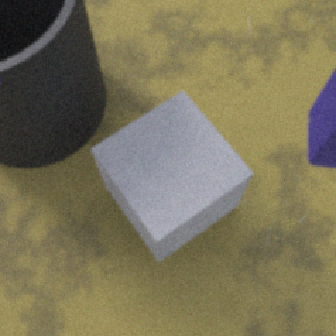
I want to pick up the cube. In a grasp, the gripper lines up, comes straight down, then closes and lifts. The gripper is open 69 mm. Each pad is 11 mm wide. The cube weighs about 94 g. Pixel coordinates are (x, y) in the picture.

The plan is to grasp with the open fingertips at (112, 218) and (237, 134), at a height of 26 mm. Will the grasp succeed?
Yes
